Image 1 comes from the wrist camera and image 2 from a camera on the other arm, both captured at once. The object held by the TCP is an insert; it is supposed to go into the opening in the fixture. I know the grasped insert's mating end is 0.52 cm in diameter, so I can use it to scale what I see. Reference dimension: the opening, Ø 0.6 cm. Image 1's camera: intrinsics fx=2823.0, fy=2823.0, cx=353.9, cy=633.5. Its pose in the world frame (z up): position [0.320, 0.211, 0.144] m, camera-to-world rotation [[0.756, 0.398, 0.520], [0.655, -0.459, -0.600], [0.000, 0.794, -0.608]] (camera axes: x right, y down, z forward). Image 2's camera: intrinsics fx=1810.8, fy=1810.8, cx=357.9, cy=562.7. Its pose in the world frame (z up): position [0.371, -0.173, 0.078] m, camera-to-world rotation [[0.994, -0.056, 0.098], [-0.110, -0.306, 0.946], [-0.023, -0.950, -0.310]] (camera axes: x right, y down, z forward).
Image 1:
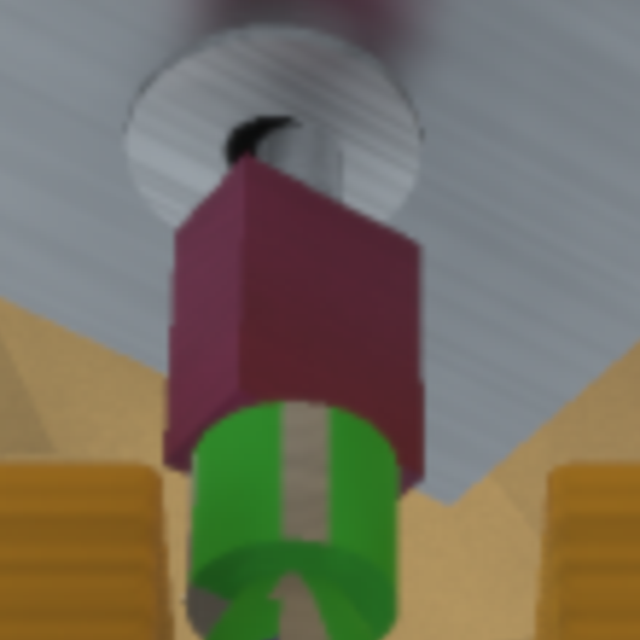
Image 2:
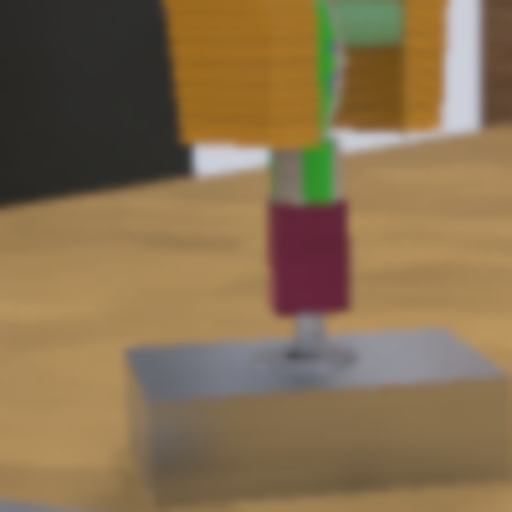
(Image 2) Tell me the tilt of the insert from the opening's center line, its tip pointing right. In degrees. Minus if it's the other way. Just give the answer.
0
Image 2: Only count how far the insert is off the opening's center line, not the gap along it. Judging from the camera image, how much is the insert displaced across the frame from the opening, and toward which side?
1.1 mm toward the right
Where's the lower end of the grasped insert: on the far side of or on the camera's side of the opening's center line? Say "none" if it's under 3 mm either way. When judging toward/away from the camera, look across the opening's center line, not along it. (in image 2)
none
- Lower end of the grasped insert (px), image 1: [299, 154]
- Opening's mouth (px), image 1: [273, 152]
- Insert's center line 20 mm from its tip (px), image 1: [295, 402]
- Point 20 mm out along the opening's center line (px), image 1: [267, 400]
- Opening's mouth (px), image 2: [304, 355]
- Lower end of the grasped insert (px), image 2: [311, 353]
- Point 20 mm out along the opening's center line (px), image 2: [300, 232]
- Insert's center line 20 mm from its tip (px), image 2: [307, 230]
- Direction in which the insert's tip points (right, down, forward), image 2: [0.02, 0.95, 0.31]
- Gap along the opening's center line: 0.1 mm
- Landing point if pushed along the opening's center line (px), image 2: [311, 353]
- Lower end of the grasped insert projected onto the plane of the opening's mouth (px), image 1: [299, 153]
